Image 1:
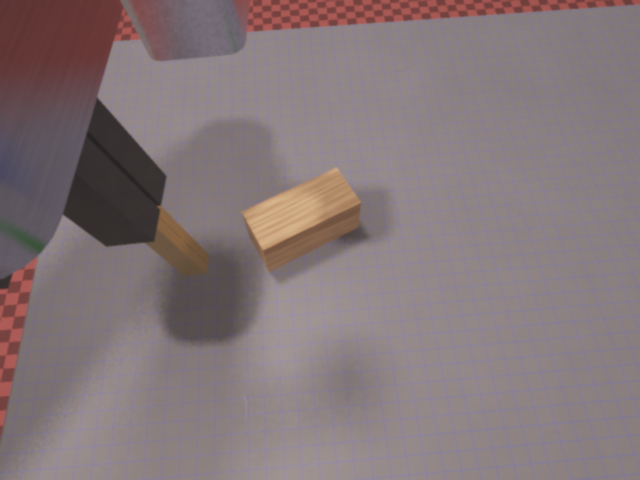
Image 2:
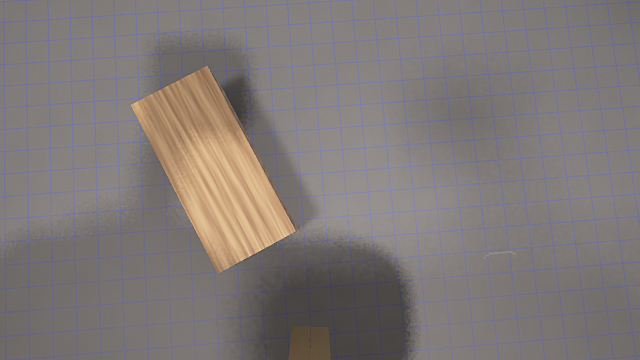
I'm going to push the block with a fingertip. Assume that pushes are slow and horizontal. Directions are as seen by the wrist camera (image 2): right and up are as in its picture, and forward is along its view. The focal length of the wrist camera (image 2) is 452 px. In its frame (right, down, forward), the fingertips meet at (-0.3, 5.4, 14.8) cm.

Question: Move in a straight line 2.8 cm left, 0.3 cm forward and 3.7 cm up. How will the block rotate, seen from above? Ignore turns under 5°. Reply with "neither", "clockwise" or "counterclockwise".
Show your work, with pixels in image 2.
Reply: The push goes from (309, 344) to (226, 230).
In image 2, it goes mostly up.
The center of mass is at (221, 172).
The push's line passes left of the center of mass.
Pushing up, left of the center of mass, turns it clockwise.
Answer: clockwise

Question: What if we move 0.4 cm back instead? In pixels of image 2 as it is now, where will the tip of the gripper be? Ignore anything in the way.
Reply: (309, 348)

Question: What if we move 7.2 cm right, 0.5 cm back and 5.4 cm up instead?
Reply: (536, 179)
